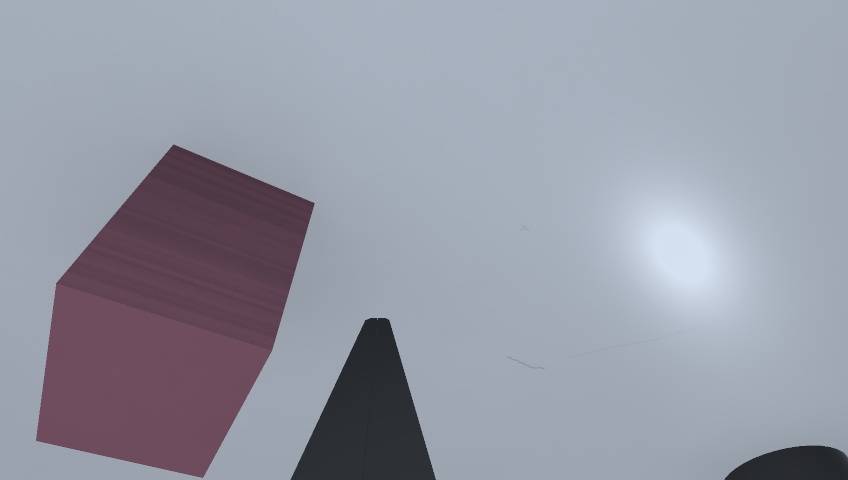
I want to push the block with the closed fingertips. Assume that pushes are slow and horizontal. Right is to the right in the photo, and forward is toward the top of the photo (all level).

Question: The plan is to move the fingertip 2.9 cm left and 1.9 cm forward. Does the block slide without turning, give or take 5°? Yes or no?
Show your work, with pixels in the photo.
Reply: The push goes from (378, 329) to (248, 273).
In the photo, it goes mostly left.
The center of mass is at (188, 310). Projected to the push's height, it's at (200, 285).
The push's line passes above the center of mass.
Pushing left, above the center of mass, turns it counterclockwise.
Answer: No

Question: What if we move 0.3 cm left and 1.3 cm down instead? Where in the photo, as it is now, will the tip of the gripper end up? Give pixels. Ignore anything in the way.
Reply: (370, 294)

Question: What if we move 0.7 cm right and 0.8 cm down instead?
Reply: (406, 307)

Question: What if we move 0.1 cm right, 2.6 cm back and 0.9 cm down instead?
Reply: (388, 365)

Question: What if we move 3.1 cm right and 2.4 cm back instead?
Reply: (492, 385)
